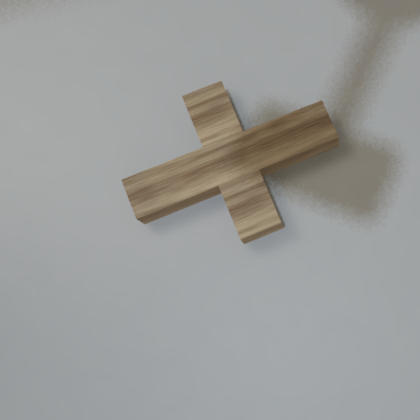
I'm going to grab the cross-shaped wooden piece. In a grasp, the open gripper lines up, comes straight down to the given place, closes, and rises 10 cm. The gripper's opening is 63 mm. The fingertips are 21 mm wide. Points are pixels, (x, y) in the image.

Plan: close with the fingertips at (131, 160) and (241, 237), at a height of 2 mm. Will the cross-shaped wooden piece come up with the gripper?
No
